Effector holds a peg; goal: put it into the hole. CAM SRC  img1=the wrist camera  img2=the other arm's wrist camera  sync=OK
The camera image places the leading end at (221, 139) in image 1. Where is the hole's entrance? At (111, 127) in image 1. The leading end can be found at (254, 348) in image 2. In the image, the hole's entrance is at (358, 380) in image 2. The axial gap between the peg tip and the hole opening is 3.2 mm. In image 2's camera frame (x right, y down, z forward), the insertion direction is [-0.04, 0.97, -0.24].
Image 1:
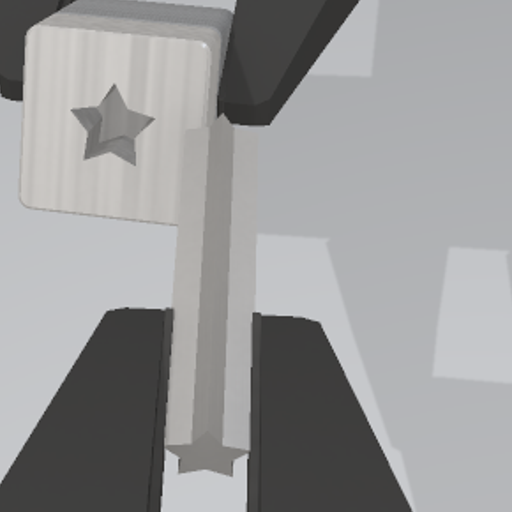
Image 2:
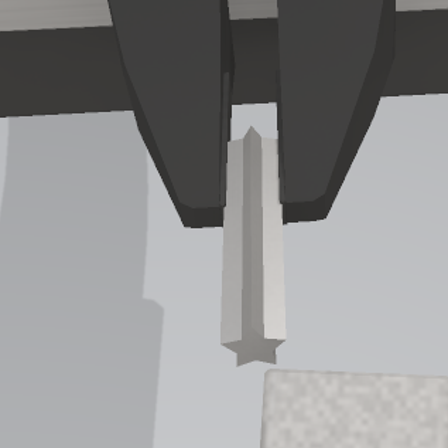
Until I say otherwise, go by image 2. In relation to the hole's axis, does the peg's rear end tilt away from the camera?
yes
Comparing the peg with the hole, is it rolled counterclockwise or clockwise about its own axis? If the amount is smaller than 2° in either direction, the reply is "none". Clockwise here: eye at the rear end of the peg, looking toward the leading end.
none
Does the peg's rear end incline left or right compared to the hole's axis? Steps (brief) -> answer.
Leading end at (254, 348)
30 mm back along its center line: (253, 182)
If it were straight, that would be at (269, 114)
The difference has a component of 18.0 px left
At about 7.41 px/mm, that's 18.0 / 7.41 = 2.4 mm
Its rear end leans asin(2.4 / 30) = 5° that way, so its leading end points right
=> left
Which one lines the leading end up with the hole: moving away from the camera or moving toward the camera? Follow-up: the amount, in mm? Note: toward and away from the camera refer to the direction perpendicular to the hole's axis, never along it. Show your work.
Image 2: leading end at (254, 348), hole at (358, 380)
Image 1: leading end at (221, 139), hole at (111, 127)
Let g be the gap along the axis, d the offset away from image 2's camera, and s the offset to the right in image 2
s ≈ -12.9 mm
In image 2 it looks 3.3 mm out along the axis: 1.0 g - 0.09 d = 3.3
In image 1 it looks -6.8 mm out along the axis: 0.31 g + 0.74 d + 0.6 s = -6.8
Solving: g = 3.3 mm, d = -0.1 mm
=> away, 0.1 mm
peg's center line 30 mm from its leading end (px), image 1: (210, 378)
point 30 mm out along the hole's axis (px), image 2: (368, 144)
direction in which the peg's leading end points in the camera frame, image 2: [0.07, 0.70, -0.71]
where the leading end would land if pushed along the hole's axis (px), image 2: (252, 375)
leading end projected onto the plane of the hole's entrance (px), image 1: (224, 132)
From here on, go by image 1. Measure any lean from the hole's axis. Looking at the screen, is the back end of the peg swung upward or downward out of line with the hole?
downward
